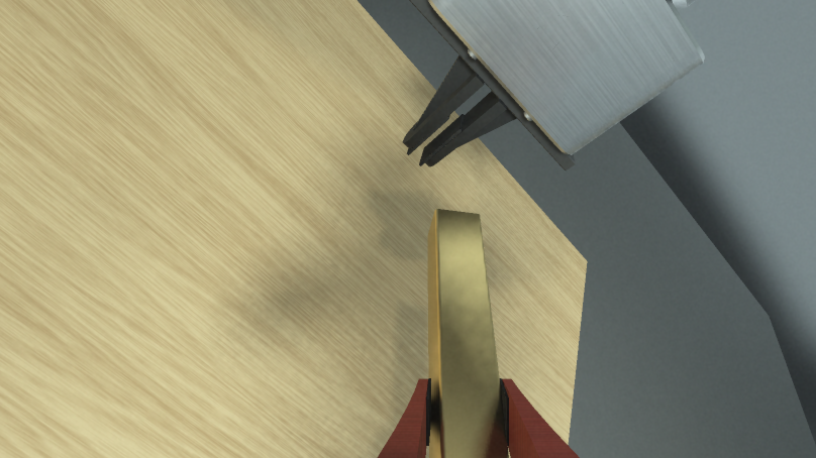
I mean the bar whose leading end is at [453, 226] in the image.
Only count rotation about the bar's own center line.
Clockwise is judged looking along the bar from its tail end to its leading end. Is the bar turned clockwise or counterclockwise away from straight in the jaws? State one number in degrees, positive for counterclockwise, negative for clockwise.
-12

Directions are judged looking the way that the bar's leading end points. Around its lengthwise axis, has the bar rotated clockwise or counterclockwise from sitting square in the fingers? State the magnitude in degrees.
Clockwise, 12°

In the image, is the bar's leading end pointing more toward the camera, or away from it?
Away
